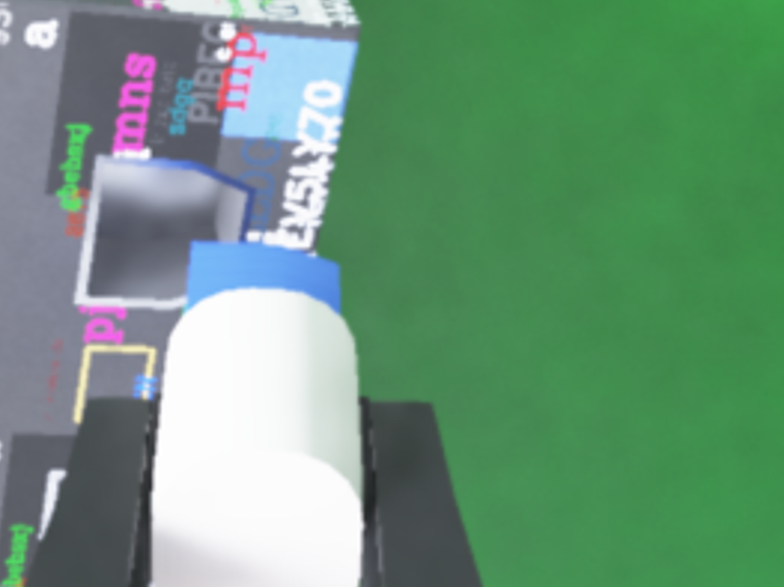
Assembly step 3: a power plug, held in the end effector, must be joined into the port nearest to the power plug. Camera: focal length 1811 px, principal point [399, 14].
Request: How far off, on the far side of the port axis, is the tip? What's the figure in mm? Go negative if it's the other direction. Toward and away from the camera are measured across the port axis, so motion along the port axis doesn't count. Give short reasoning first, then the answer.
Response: Tip at [264, 306], port at [167, 235]
Gap along the axis ≈ 9.1 mm
Pushed straight in, it lands at [250, 260]
Its miss has a component of 45.5 px away from the camera
Scale that way ≈ 8.0 px/mm
Offset = 45.5 / 8.0 = 5.7 mm
Answer: 5.7
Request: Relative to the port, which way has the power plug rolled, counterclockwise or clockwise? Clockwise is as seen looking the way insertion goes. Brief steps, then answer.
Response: Across its tip, its midline runs from [191, 305] to [335, 308]
Matched to the port, that would run from [192, 296] to [334, 316]
So it's rolled about 8° counterclockwise
Answer: counterclockwise
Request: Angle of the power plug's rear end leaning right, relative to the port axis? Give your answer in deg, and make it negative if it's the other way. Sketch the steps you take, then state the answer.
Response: Tip at [264, 306]
30 mm back along its center line: [258, 499]
If it were straight, that would be at [316, 493]
The difference has a component of 58.4 px left
At about 11.46 px/mm, that's 58.4 / 11.46 = 5.1 mm
Its rear end leans asin(5.1 / 30) = 10° that way, so its tip points right
Answer: -10
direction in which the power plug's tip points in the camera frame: [-0.05, -0.42, 0.91]
